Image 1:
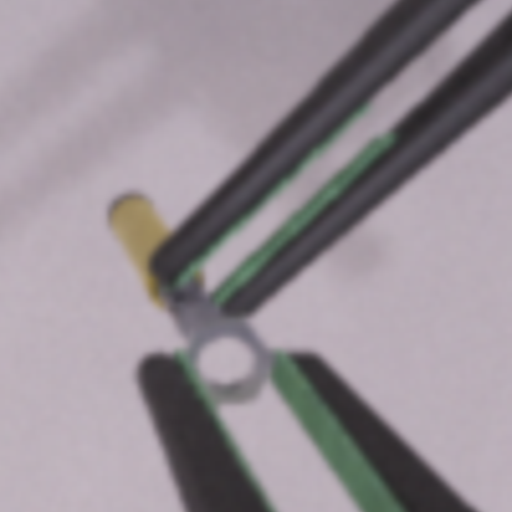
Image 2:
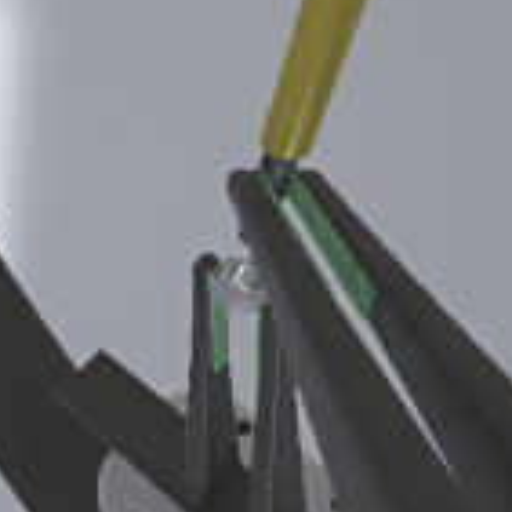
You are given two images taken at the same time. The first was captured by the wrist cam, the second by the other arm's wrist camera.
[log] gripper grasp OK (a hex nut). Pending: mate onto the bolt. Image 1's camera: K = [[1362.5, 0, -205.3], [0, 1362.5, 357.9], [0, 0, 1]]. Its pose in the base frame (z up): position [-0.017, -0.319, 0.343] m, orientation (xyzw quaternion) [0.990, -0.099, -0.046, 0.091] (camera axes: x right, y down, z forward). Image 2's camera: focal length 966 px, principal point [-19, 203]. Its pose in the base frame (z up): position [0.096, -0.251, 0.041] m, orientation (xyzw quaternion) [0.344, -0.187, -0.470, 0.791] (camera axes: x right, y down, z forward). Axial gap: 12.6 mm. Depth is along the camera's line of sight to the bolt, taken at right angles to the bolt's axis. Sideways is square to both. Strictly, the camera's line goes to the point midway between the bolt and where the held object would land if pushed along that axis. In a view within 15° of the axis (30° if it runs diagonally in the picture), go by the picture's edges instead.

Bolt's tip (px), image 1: [202, 325]
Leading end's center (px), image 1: [225, 357]
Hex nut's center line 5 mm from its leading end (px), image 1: [226, 364]
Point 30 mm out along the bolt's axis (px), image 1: [245, 392]
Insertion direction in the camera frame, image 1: [0.13, -0.27, 0.95]
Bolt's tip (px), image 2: [253, 235]
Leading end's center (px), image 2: [245, 277]
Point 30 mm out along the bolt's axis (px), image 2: [222, 327]
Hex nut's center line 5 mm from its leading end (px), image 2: [235, 291]
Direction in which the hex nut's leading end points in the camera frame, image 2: [0.17, -0.60, -0.78]
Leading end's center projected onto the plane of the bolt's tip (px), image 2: [260, 236]
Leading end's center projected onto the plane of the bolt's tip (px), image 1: [208, 331]

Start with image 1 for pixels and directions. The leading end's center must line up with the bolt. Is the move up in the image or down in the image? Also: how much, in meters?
Up, 0.0008 m
